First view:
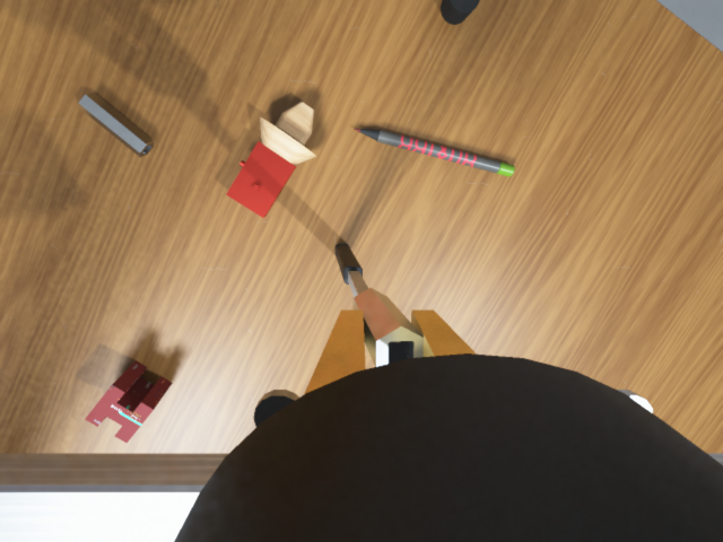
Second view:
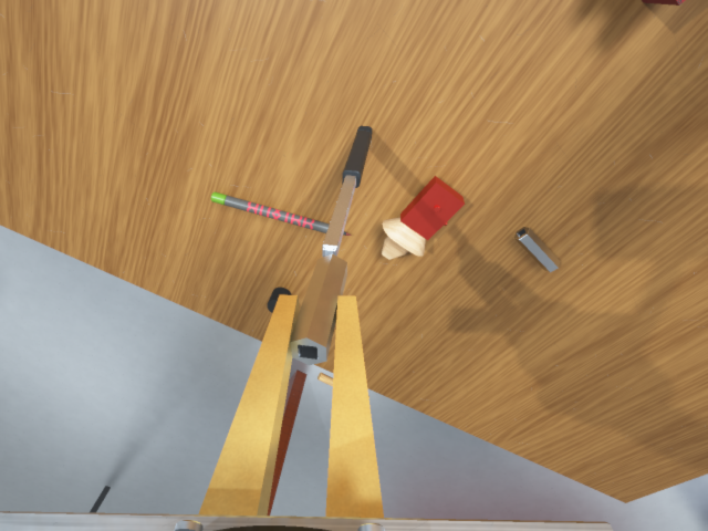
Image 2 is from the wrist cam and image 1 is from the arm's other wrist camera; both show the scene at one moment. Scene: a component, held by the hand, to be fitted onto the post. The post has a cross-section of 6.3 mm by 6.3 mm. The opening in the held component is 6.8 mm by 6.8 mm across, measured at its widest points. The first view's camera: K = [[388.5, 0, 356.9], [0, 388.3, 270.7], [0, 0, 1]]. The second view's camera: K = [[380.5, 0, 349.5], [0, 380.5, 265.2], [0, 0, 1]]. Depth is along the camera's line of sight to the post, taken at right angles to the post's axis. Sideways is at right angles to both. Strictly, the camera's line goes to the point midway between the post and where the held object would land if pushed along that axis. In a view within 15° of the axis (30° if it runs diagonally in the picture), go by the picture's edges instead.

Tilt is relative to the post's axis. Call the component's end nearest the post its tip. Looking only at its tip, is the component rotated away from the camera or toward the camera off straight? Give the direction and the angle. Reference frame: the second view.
Toward the camera, 3°

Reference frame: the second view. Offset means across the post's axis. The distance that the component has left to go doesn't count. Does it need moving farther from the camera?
No.

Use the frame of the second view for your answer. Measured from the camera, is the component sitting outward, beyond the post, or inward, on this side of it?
Outward

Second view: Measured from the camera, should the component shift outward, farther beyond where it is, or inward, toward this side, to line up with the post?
Inward

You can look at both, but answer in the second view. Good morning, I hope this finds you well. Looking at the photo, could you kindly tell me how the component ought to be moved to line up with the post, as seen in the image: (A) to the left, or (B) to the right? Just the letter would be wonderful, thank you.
A
